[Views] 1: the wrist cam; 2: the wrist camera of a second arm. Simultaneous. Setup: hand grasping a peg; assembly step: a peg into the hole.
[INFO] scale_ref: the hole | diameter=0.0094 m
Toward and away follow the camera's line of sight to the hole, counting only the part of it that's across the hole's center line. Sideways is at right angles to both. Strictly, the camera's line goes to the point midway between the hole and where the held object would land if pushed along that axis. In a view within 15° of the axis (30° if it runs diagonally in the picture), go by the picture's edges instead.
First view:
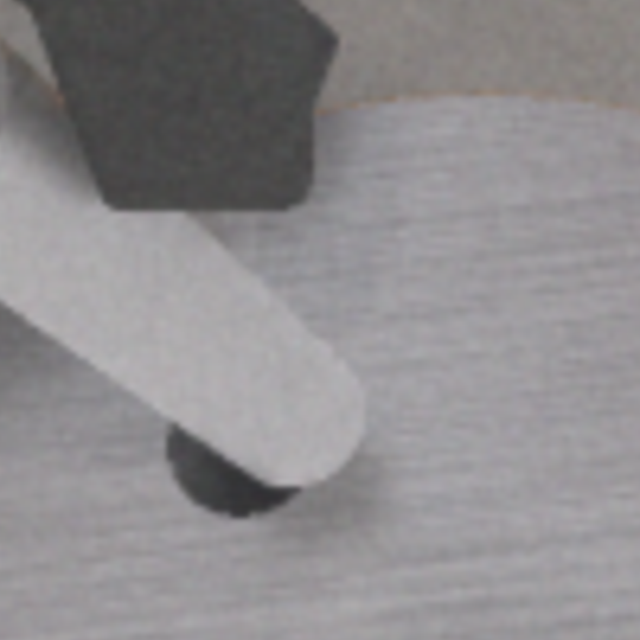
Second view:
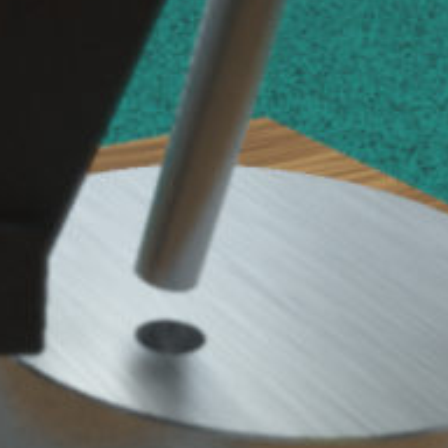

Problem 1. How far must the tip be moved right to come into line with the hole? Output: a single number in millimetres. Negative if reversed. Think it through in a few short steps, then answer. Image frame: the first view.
Tip at (293, 415), hole at (243, 443)
Gap along the axis ≈ 7.0 mm
Pushed straight in, it lands at (307, 450)
Its miss has a component of 56.9 px right
Scale that way ≈ 16.39 px/mm
Offset = 56.9 / 16.39 = 3.5 mm
=> -3.5

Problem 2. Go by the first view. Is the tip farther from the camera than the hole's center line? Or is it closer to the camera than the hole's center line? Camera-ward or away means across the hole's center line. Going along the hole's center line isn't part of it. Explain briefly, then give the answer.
The first view: tip at (293, 415), hole at (243, 443)
The second view: tip at (165, 275), hole at (170, 336)
Let g be the gap along the axis, d the offset away from the first view's camera, and s the offset to the right in the first view
s ≈ 3.5 mm
In the first view it looks 0.3 mm out along the axis: 0.33 g + 0.94 d - 0.02 s = 0.3
In the second view it looks 7.9 mm out along the axis: 0.87 g - 0.38 d + 0.31 s = 7.9
Solving: g = 6.9 mm, d = -2.0 mm
=> closer

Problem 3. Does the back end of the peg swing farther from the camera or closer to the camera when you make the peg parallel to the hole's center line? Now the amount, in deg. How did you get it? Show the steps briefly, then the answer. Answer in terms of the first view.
Tip at (293, 415)
50 mm back along its center line: (56, 222)
If it were straight, that would be at (160, 78)
The difference has a component of 88.0 px closer to the camera
At about 20.22 px/mm, that's 88.0 / 20.22 = 4.4 mm
Its back end leans asin(4.4 / 50) = 5° that way, so its tip points farther from the camera
=> farther, 5°

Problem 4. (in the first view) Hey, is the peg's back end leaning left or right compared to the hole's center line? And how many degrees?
left, 8°
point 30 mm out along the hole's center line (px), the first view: (166, 275)
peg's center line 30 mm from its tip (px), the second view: (231, 51)
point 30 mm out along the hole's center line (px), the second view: (195, 113)
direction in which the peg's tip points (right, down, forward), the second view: [-0.18, 0.79, 0.58]
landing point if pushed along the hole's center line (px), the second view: (160, 322)
